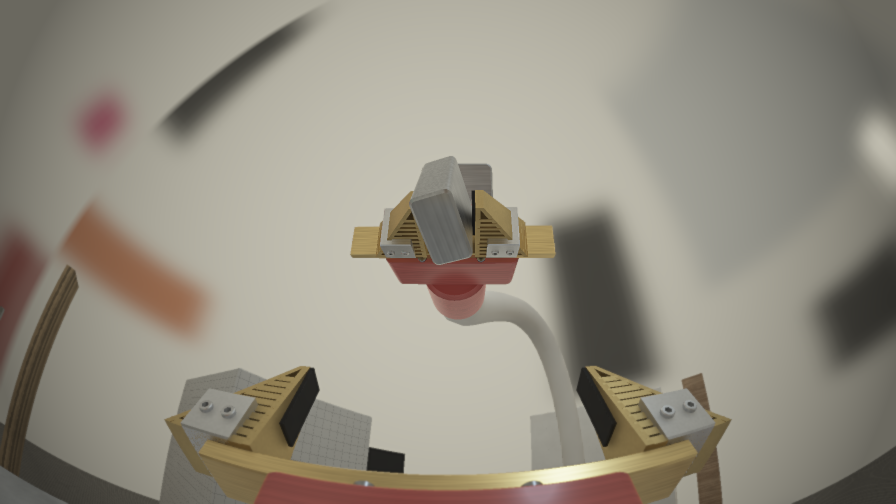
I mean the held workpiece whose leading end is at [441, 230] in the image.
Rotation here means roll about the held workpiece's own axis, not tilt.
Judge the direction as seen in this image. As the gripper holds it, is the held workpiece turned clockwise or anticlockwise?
Anticlockwise
